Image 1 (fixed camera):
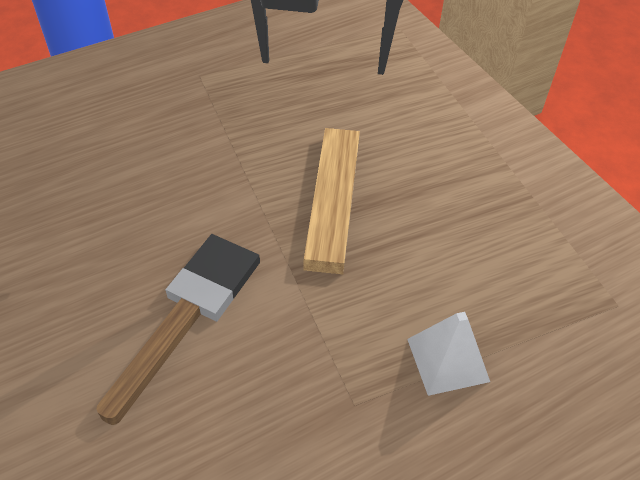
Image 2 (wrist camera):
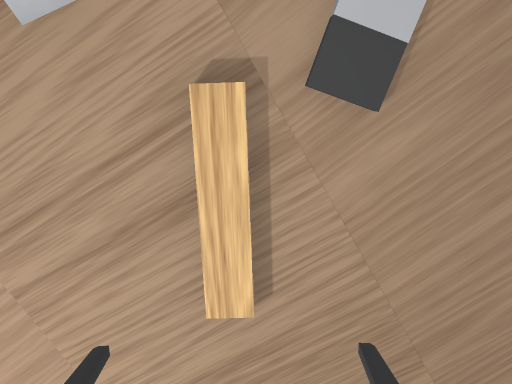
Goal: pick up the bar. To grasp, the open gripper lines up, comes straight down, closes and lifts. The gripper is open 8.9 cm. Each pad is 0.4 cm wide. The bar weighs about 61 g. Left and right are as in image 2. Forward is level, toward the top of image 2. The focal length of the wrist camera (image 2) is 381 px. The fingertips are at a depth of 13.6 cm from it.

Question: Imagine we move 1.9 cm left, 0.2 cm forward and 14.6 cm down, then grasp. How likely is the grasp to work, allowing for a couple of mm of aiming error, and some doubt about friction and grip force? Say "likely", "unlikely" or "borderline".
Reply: likely

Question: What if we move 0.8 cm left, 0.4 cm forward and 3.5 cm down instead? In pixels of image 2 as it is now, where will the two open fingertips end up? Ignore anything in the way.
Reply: [121, 290] and [321, 288]

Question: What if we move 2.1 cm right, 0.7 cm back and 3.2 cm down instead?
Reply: [184, 316] and [385, 314]

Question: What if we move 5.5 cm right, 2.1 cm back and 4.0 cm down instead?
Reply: [260, 333] and [449, 331]

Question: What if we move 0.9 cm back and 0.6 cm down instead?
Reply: [117, 360] and [352, 358]
